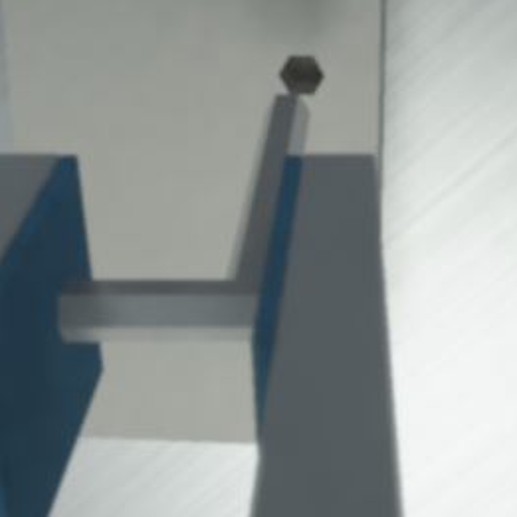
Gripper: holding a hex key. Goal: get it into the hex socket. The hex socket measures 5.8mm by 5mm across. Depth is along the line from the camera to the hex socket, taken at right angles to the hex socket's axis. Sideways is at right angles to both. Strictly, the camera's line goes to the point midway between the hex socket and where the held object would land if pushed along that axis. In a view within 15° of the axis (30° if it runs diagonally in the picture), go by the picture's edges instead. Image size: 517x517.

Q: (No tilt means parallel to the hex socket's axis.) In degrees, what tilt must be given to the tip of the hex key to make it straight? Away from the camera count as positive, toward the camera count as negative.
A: +5°

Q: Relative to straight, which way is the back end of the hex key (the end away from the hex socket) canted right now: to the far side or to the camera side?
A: Far side

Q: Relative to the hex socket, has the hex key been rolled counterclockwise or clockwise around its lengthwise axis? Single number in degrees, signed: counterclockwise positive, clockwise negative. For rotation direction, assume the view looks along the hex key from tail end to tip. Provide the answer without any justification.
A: 1

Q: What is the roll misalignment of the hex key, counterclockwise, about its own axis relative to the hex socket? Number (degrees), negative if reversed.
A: 1

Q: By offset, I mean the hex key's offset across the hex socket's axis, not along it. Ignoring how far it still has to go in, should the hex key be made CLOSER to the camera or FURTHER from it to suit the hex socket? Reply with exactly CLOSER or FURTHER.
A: CLOSER

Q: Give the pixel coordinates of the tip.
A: (288, 110)

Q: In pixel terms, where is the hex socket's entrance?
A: (301, 75)

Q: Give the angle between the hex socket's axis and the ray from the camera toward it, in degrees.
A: 16°

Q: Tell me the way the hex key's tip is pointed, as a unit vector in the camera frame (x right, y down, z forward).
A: [0.00, -0.43, 0.90]

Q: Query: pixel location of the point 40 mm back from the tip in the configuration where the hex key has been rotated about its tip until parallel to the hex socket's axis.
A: (229, 248)
